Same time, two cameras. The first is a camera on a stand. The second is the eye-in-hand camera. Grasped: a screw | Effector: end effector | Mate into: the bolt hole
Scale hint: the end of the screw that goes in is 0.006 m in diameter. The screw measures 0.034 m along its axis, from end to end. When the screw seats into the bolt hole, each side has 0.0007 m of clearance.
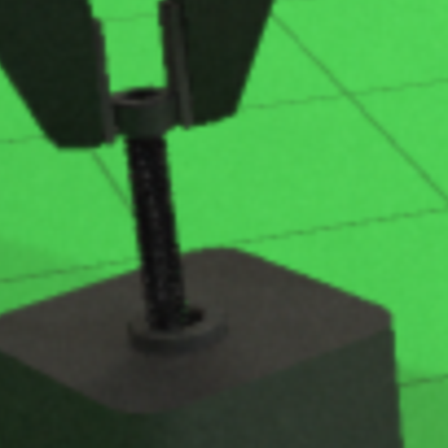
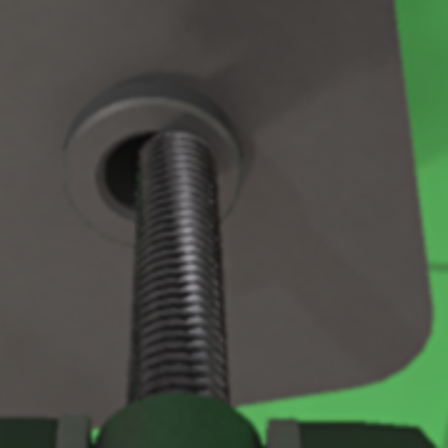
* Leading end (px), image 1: (167, 322)
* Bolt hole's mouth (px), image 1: (176, 317)
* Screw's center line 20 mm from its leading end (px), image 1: (151, 189)
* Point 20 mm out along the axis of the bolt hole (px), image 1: (161, 184)
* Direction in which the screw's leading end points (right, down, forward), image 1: [0.07, 0.95, 0.31]
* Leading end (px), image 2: (177, 162)
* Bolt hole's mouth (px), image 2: (152, 179)
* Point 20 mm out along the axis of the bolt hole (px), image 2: (144, 361)
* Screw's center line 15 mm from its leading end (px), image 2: (178, 289)
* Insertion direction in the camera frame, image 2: [0.00, -0.55, 0.83]
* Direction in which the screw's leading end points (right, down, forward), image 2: [0.00, -0.55, 0.83]
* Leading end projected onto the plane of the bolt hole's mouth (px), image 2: (177, 160)
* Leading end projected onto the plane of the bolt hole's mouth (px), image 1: (167, 324)

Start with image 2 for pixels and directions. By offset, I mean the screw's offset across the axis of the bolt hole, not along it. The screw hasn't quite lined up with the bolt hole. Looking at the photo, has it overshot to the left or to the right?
It has overshot to the right.

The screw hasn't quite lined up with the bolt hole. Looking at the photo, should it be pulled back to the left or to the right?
It should be pulled back to the left.

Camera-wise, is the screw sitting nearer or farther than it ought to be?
nearer

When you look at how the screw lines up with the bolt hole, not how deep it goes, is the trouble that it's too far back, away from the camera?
No

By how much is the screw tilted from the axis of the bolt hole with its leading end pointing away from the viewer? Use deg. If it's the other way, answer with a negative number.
0

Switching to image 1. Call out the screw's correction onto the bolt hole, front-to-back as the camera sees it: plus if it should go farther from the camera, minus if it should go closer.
+2 mm
